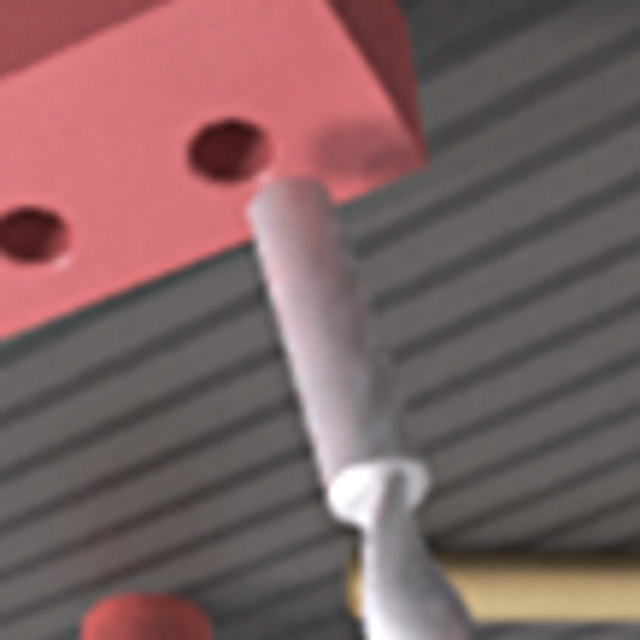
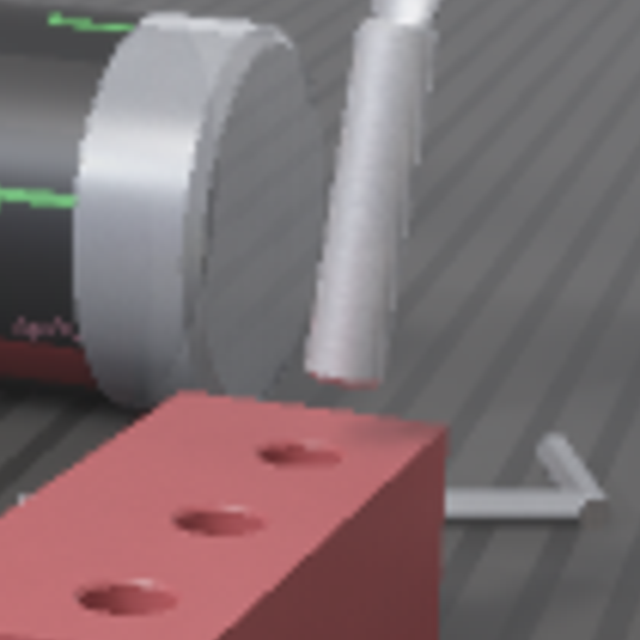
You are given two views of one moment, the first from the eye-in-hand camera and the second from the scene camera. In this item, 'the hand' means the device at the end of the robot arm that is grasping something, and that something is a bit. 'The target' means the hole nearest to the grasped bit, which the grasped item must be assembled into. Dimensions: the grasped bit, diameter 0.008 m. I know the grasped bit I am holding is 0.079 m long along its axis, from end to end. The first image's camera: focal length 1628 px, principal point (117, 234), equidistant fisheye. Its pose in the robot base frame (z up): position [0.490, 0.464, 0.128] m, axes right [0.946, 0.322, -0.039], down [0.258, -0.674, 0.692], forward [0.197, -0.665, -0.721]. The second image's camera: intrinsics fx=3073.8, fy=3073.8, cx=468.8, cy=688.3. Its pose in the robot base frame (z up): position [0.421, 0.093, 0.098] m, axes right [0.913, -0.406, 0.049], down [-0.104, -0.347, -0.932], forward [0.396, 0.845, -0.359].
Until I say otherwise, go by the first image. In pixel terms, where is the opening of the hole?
(232, 155)
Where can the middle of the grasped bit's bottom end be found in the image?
(289, 202)
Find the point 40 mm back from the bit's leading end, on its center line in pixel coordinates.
(395, 543)
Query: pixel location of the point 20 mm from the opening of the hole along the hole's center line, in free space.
(235, 303)
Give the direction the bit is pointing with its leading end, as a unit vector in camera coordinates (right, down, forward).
[-0.14, -0.68, 0.72]
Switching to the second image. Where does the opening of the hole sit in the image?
(300, 453)
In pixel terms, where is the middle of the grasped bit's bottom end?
(342, 381)
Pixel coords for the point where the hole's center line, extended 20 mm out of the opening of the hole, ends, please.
(306, 256)
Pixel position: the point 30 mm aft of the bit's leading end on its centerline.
(391, 81)
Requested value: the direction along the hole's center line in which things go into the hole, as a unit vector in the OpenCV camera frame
[-0.05, 0.93, 0.36]
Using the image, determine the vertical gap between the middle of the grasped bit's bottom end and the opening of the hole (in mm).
7 mm
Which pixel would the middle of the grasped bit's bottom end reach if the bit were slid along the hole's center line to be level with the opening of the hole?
(340, 445)
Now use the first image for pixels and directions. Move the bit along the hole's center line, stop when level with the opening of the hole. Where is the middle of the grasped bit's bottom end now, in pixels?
(286, 156)
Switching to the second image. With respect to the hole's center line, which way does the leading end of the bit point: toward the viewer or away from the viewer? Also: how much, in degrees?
Toward, 7 deg
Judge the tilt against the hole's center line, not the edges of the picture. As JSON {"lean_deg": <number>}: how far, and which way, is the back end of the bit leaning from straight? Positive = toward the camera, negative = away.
{"lean_deg": -7}
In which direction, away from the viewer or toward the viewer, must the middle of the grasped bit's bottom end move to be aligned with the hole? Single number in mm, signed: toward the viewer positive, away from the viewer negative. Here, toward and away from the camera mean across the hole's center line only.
4
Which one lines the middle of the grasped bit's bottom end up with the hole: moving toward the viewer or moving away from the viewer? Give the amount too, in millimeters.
Toward, 4 mm
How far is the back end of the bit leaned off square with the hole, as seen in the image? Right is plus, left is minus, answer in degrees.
7°
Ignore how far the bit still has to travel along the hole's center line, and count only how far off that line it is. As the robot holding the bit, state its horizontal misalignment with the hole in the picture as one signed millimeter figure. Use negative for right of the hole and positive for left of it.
-4 mm
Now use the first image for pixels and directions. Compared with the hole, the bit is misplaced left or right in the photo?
Right
